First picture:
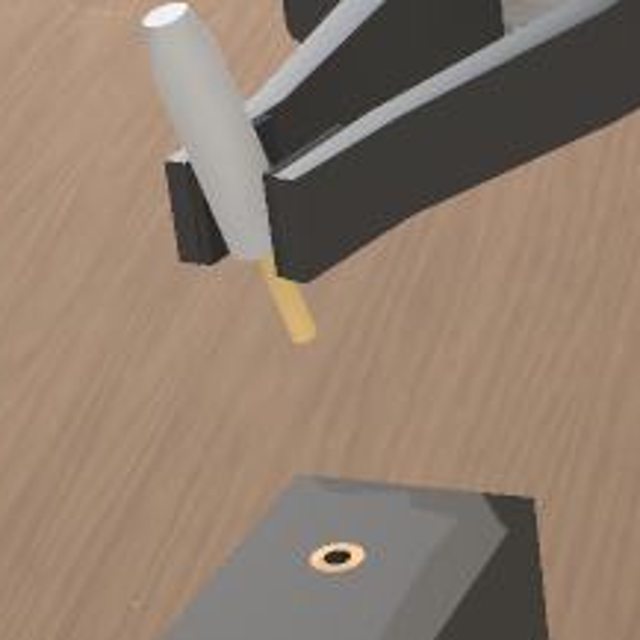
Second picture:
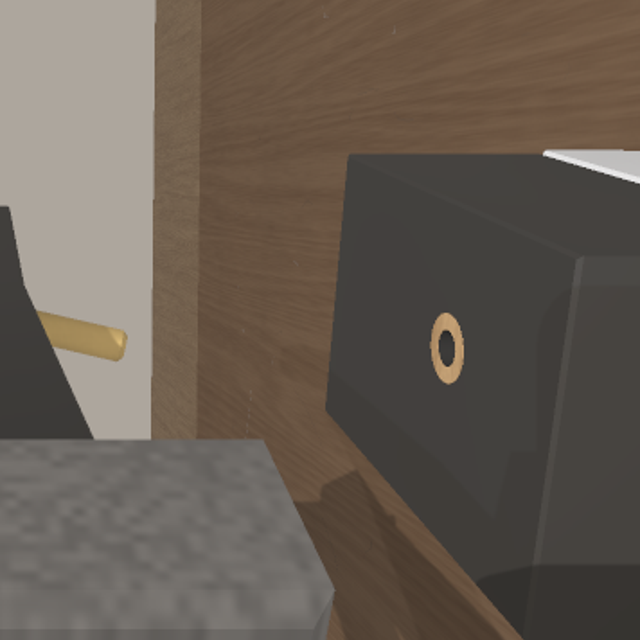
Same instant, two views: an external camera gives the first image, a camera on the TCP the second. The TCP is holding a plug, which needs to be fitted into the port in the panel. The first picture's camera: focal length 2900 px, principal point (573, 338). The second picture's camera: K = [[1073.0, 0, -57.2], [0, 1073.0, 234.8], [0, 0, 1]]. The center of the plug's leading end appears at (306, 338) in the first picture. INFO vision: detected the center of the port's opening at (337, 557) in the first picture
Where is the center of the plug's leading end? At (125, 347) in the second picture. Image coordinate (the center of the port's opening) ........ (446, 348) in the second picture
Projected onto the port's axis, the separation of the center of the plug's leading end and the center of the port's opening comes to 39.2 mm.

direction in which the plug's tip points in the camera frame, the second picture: [0.97, 0.22, -0.12]
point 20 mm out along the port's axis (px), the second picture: (283, 347)
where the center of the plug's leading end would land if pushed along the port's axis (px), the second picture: (444, 348)

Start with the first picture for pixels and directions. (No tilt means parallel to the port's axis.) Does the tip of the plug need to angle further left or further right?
Further left

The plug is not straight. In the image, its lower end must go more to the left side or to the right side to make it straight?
left
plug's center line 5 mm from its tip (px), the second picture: (85, 337)
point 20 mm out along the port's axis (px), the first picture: (321, 447)

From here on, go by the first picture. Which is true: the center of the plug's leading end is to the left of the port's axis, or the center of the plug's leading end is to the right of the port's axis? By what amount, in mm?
0.0 mm

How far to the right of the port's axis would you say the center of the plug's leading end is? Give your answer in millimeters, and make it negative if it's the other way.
0.0
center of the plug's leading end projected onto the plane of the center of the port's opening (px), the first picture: (337, 559)

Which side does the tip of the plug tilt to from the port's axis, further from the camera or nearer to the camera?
further

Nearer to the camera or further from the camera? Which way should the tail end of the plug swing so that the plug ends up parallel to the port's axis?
further
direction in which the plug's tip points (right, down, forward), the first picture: [0.30, 0.80, 0.51]
